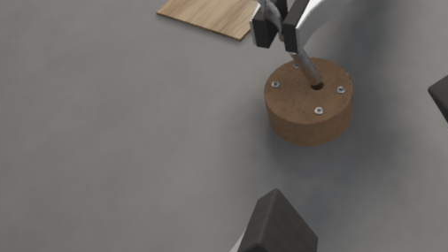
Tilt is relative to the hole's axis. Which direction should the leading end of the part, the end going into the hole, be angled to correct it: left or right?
left

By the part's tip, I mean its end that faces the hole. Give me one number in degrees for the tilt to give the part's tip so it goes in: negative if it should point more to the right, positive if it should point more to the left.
+17.0°

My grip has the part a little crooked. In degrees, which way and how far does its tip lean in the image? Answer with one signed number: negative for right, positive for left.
-17.0°

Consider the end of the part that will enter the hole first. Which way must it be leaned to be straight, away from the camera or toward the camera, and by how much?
Toward the camera, 10.2°

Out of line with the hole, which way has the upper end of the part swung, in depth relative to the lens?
Toward the lens
